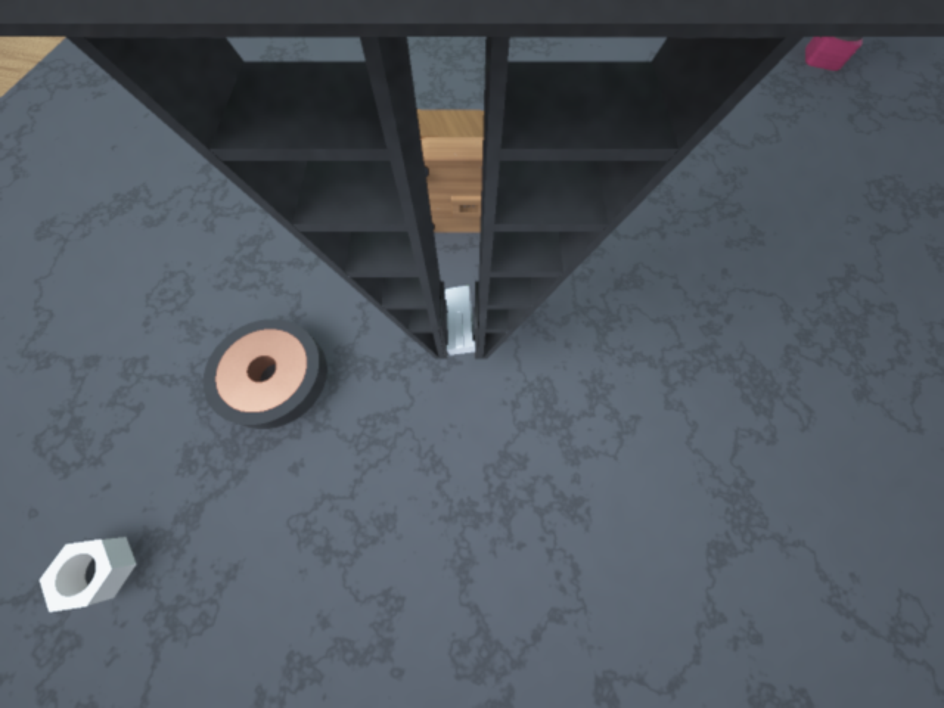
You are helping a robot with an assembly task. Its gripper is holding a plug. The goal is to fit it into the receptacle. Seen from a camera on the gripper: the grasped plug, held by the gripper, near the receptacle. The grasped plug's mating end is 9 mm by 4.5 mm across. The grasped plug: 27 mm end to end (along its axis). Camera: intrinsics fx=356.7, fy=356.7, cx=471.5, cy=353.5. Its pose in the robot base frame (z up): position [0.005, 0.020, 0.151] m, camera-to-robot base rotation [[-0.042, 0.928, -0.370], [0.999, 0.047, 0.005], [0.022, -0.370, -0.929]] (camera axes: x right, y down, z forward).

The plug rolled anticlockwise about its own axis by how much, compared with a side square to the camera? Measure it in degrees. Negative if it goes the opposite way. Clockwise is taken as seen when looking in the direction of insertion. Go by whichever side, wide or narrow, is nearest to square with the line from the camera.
12
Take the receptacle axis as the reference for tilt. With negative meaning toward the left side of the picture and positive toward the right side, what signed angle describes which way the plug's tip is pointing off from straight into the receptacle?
-3°
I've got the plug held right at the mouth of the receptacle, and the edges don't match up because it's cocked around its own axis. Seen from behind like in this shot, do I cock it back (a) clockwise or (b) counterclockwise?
a
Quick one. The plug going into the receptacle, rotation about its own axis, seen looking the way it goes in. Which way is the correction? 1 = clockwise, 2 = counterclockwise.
1
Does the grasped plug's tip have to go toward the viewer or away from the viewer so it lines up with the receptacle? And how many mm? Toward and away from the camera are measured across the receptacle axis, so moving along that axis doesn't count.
away, 8.2 mm
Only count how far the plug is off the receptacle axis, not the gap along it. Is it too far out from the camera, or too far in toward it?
Too far in toward the camera, 8.2 mm.
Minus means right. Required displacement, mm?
-4.9 mm
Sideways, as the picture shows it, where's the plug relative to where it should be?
Too far left
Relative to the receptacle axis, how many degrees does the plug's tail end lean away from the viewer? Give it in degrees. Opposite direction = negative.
0
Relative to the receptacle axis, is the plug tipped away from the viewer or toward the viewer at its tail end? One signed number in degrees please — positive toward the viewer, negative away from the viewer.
0
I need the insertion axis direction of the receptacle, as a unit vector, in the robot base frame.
[-1.00, -0.06, 0.00]
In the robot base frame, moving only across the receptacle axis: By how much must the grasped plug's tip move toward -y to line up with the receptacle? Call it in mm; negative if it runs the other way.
-4.9
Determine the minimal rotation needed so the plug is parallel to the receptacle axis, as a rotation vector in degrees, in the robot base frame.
[0, 0, -3]
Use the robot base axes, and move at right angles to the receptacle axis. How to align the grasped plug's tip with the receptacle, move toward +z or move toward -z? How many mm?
-z, 8.1 mm
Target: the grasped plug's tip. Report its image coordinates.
(458,289)
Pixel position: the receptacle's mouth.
(469,209)
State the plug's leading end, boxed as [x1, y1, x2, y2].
[446, 285, 470, 294]
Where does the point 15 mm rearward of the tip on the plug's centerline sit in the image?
(460,323)
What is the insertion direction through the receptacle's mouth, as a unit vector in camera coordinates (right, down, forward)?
[-0.01, -0.93, 0.37]
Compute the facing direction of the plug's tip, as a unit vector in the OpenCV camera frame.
[-0.06, -0.93, 0.37]
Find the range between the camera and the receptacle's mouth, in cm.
18.3 cm
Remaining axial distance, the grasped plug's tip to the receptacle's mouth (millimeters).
49.6 mm
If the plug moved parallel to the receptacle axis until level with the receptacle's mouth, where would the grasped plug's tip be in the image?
(458,195)
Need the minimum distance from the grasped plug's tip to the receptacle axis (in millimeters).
9.5 mm
